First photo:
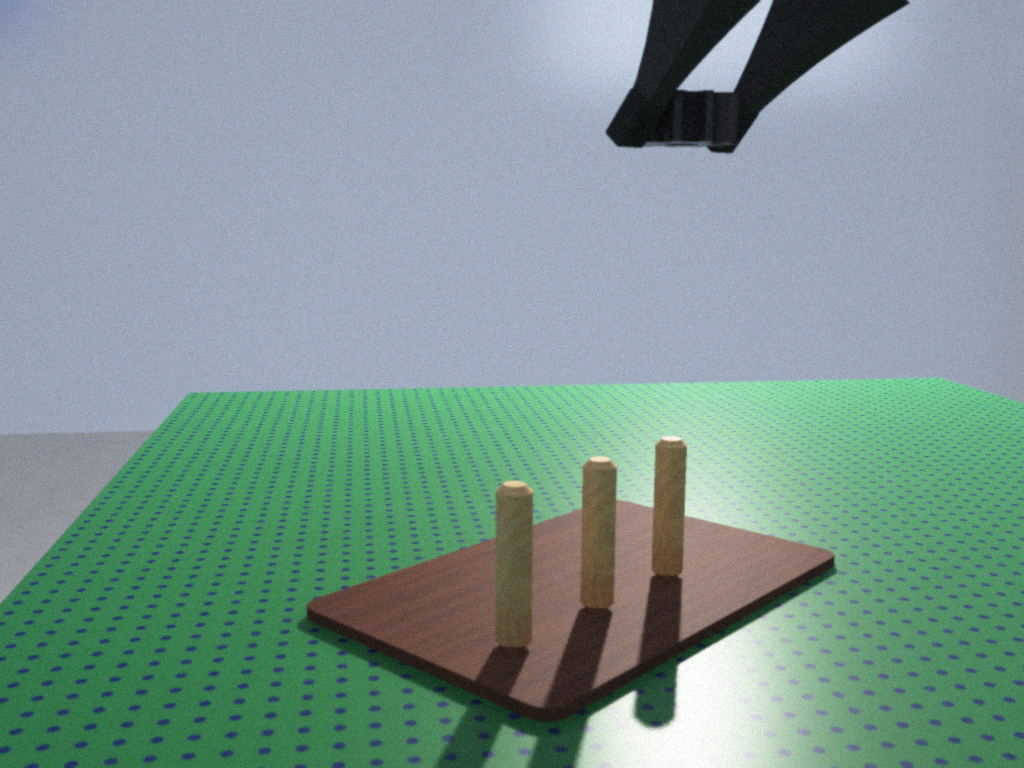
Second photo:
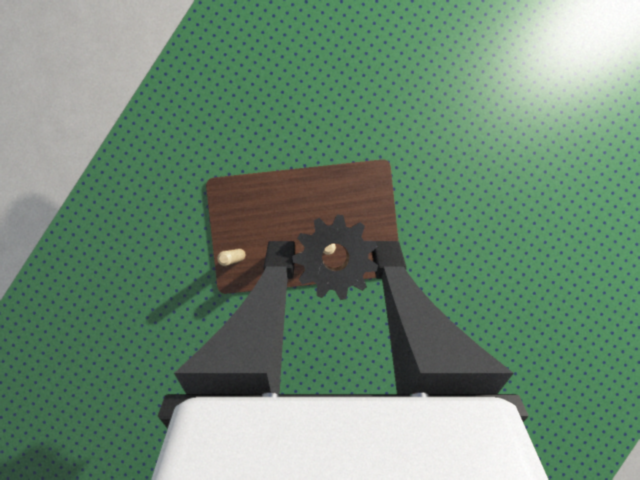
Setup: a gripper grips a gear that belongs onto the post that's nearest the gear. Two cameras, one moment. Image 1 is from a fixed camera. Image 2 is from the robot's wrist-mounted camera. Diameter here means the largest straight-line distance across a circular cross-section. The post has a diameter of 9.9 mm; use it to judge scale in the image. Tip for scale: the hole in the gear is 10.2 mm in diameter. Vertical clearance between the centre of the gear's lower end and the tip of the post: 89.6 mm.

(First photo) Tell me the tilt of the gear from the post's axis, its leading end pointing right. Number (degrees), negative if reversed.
0
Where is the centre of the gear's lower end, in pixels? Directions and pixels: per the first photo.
[681, 144]
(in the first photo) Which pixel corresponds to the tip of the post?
[671, 438]
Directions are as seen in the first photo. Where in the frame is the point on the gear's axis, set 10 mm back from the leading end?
[682, 109]
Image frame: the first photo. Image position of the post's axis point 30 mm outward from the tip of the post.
[674, 343]
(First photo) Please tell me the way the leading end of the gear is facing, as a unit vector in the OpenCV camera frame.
[-0.01, 0.99, 0.17]
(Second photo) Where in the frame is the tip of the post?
[328, 247]
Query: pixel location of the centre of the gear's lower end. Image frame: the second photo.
[334, 255]
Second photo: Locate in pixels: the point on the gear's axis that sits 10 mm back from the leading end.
[335, 256]
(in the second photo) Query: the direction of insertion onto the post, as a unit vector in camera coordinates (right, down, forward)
[0.00, -0.01, 1.00]
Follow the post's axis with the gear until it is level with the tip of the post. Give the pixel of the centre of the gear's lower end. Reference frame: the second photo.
[328, 247]
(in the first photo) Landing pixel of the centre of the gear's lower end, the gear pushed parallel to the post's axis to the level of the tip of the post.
[671, 438]
